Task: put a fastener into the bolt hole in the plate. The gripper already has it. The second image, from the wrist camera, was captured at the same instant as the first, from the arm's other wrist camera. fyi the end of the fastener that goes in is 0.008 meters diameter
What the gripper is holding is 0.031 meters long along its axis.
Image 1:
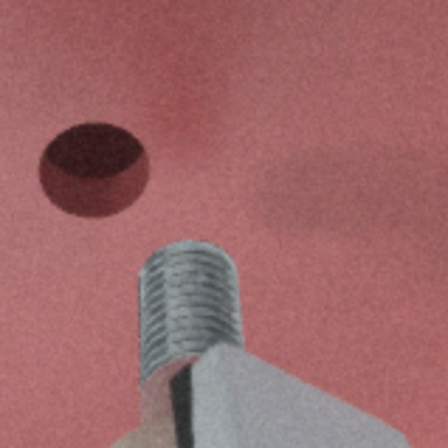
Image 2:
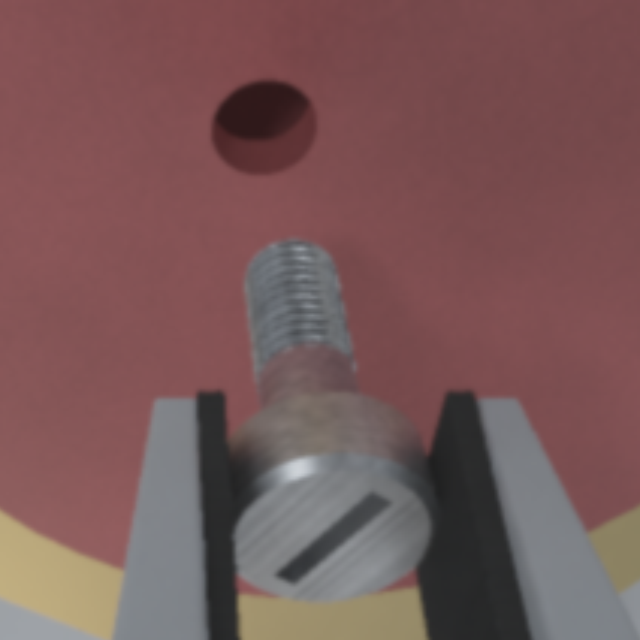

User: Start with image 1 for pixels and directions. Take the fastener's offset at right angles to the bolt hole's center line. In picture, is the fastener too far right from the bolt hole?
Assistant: Yes

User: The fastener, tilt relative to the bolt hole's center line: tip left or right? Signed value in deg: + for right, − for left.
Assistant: 1

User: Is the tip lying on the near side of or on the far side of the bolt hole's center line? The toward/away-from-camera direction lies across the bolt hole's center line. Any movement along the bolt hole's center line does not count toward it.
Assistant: Far side
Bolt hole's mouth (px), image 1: (94, 171)
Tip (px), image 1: (187, 277)
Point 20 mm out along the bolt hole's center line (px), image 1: (93, 330)
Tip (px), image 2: (289, 275)
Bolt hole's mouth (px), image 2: (264, 129)
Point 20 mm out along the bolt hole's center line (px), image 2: (282, 269)
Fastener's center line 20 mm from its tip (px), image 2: (314, 434)
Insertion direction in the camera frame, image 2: [0.00, -0.75, 0.67]
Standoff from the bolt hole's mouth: 10.6 mm
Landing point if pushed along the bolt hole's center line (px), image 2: (280, 204)
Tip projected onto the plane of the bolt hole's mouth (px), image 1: (182, 198)

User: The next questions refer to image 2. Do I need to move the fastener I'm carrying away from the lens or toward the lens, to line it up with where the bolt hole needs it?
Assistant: I need to move it toward the lens.
